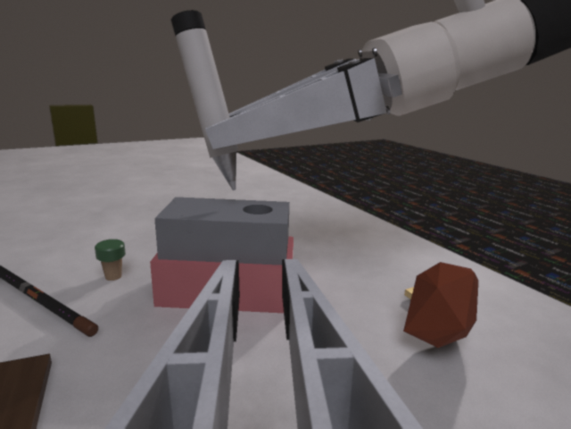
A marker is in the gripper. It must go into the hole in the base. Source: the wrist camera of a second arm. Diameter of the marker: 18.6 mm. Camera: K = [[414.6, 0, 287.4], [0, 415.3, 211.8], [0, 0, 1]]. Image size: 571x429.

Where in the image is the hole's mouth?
(257, 209)
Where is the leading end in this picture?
(234, 190)
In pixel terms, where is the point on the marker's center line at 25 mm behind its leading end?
(223, 152)
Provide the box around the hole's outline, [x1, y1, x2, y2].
[242, 204, 272, 214]
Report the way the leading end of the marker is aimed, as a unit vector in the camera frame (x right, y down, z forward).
[0.25, 0.95, 0.17]
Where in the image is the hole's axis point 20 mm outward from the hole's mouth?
(258, 178)
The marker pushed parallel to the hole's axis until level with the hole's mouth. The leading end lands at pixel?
(234, 204)
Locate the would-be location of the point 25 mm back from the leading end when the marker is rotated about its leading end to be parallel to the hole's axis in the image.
(233, 151)
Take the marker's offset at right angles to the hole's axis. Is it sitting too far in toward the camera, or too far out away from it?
Too far out away from it
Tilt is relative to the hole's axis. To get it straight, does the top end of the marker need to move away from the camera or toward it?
Toward
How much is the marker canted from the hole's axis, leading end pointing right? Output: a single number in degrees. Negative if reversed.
15.1
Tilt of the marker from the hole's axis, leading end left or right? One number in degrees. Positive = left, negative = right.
-15.1
